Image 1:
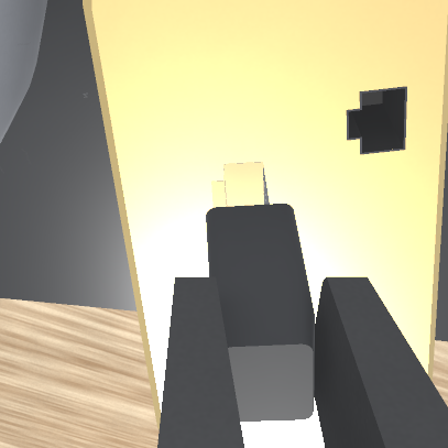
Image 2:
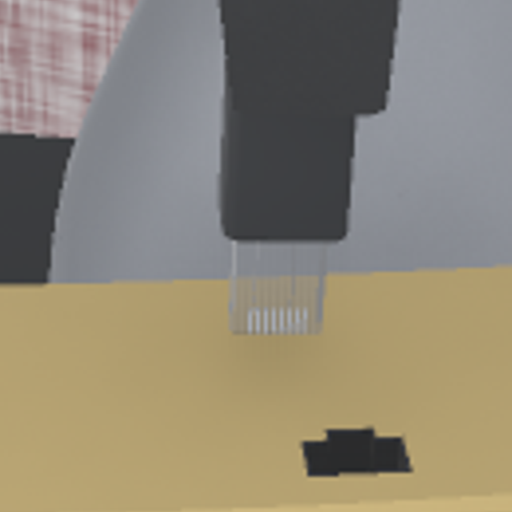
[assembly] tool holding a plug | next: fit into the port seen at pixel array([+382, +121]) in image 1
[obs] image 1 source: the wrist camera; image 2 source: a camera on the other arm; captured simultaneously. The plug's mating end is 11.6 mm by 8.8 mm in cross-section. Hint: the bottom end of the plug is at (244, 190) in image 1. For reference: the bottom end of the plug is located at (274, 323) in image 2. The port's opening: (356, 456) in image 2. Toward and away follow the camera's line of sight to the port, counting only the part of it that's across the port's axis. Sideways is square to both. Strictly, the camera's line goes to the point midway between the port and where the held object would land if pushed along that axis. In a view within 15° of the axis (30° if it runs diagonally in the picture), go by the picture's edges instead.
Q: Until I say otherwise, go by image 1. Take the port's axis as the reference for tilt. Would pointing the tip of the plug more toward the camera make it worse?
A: No
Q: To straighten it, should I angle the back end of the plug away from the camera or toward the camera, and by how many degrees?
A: Away from the camera, 2.9 degrees
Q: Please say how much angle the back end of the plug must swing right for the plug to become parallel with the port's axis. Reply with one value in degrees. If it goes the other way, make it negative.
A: 1.6
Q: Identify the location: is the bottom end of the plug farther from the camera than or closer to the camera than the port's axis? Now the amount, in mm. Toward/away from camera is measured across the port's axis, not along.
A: 2 mm farther
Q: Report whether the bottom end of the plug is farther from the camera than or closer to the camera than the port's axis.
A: farther
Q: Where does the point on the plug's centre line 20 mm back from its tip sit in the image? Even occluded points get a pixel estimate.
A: (253, 264)
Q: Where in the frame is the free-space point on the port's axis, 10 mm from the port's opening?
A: (398, 154)
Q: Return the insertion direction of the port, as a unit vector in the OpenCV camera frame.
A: [0.02, -0.53, 0.85]
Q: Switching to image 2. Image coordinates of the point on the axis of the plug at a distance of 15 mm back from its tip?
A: (281, 220)
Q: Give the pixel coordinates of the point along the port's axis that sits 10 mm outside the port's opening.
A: (360, 388)
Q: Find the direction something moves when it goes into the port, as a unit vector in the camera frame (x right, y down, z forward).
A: [0.04, 0.94, 0.34]
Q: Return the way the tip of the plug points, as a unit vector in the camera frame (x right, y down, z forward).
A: [-0.01, 0.95, 0.30]
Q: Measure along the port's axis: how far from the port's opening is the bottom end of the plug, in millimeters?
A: 5 mm
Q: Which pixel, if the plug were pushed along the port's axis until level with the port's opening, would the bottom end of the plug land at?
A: (273, 355)
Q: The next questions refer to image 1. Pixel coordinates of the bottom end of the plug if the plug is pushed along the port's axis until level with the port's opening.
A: (241, 173)
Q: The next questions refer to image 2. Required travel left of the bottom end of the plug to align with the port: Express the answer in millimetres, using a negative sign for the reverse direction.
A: -11
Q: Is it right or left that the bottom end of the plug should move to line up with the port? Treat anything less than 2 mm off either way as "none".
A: right
